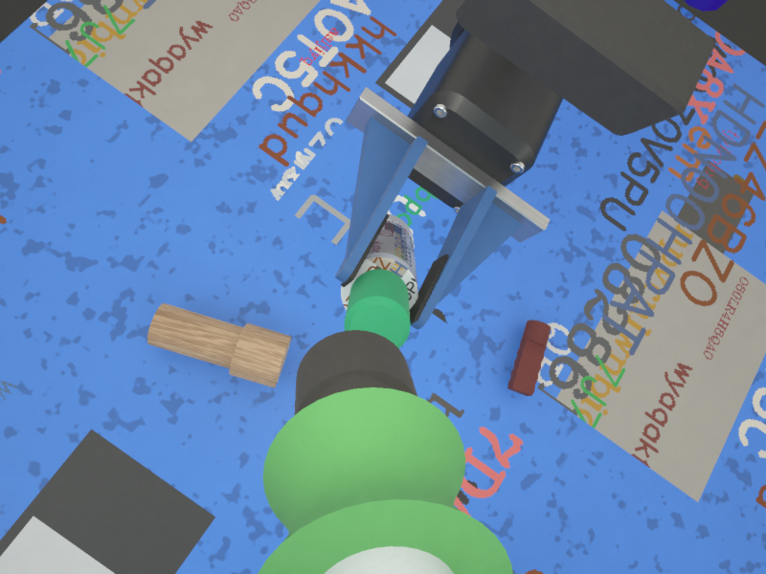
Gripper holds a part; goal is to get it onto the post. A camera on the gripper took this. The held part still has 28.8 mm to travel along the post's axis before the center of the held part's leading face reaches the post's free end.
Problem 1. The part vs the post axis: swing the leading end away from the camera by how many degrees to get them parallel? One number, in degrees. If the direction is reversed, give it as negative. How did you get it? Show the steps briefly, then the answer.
If it were straight, the part would be seen about 32° from end-on
It's seen about 32° from end-on
Its tail end leans 32 - 32 = 0°
Final answer: 0

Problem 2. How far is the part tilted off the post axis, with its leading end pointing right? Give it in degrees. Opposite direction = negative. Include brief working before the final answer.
Leading end at (353, 380)
50 mm back along its center line: (373, 527)
If it were straight, that would be at (333, 529)
The difference has a component of 39.5 px right
At about 5.6 px/mm, that's 39.5 / 5.6 = 7.1 mm
Its tail end leans asin(7.1 / 50) = 8° that way, so its leading end points left
Final answer: -8
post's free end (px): (376, 329)
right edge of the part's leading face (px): (408, 381)
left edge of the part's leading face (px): (296, 379)
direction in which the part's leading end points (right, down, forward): [-0.12, -0.37, 0.92]
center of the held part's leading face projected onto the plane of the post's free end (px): (359, 330)
